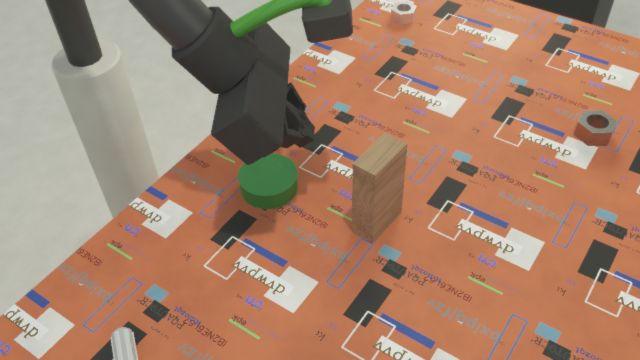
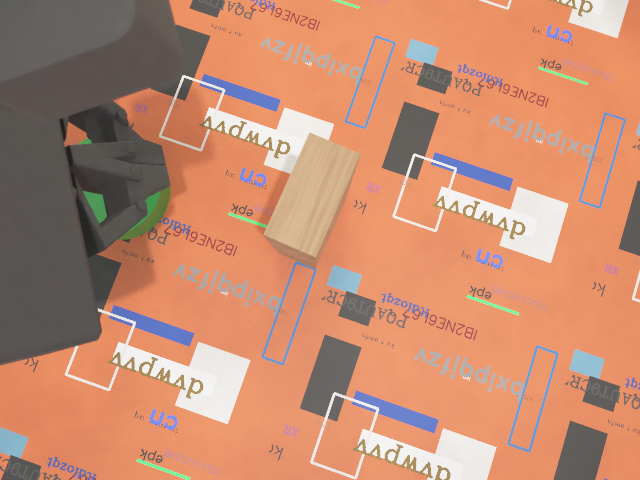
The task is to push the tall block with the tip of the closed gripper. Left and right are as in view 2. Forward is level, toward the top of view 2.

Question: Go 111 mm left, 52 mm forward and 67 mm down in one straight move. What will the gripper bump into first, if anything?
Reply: Nothing
